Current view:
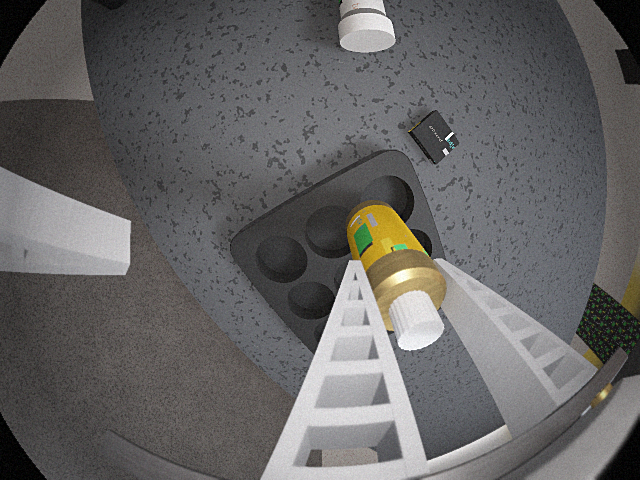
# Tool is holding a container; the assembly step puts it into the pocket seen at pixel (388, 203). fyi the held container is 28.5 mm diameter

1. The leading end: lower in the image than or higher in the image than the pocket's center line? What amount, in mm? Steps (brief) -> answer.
Leading end at (371, 223), pocket at (388, 203)
Gap along the axis ≈ 5.5 mm
Pushed straight in, it lands at (368, 220)
Its miss has a component of 17.3 px down in the image
Scale that way ≈ 1.74 px/mm
Offset = 17.3 / 1.74 = 9.9 mm
Final answer: lower, 9.9 mm
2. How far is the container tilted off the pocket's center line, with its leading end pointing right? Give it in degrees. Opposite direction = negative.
-1
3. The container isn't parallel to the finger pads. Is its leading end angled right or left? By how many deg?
left, 1°
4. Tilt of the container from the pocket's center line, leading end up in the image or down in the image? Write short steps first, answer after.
Leading end at (371, 223)
50 mm back along its center line: (399, 284)
If it were straight, that would be at (401, 268)
The difference has a component of 17.1 px down in the image
At about 2.52 px/mm, that's 17.1 / 2.52 = 6.8 mm
Its tail end leans asin(6.8 / 50) = 8° that way, so its leading end points up in the image
Final answer: up
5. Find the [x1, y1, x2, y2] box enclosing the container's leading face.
[348, 202, 392, 243]
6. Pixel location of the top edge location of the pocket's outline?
(390, 175)
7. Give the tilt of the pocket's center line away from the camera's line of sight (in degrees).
21°
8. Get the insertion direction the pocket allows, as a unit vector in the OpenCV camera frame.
[0.00, -0.37, 0.93]
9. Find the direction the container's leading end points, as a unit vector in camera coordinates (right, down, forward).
[-0.02, -0.49, 0.87]
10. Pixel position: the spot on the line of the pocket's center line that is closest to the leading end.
(391, 206)
